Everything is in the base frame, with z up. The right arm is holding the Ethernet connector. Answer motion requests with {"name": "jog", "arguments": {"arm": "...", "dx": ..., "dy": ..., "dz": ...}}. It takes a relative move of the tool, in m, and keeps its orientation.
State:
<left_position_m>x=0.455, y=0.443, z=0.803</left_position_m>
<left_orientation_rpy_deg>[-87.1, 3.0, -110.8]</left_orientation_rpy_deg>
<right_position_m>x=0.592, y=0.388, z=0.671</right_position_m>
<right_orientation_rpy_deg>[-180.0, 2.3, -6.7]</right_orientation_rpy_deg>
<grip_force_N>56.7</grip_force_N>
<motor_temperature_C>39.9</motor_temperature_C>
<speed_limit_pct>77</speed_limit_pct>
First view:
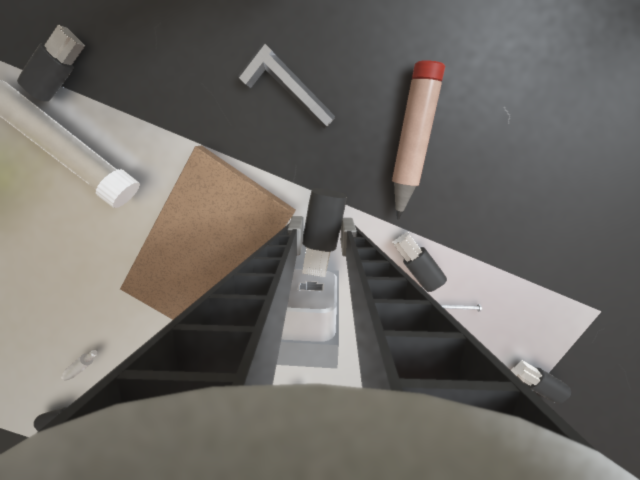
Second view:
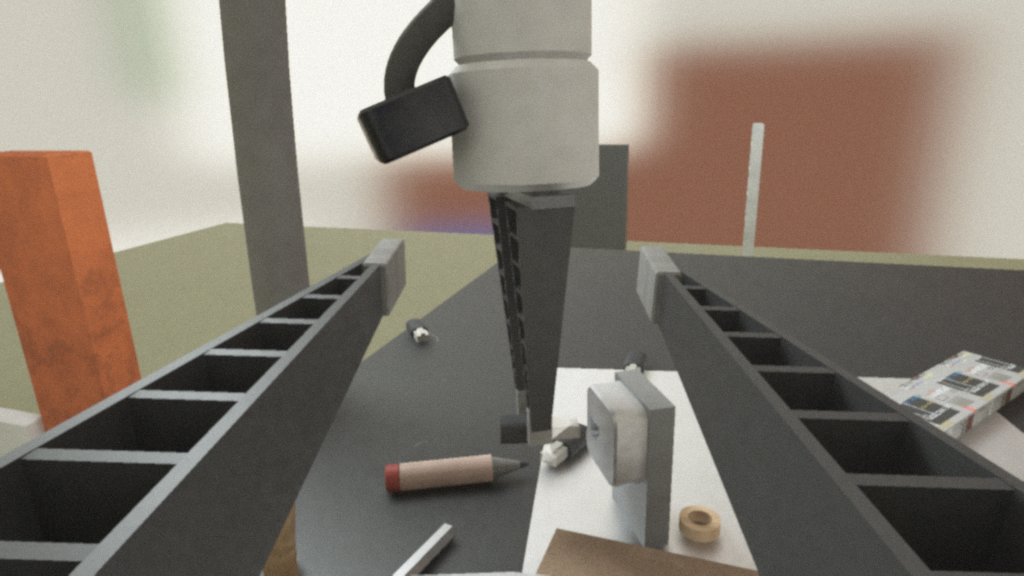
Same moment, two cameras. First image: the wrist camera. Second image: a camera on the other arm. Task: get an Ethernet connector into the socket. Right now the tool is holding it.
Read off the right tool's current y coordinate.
0.388 m

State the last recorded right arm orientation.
[-180.0, 2.3, -6.7]
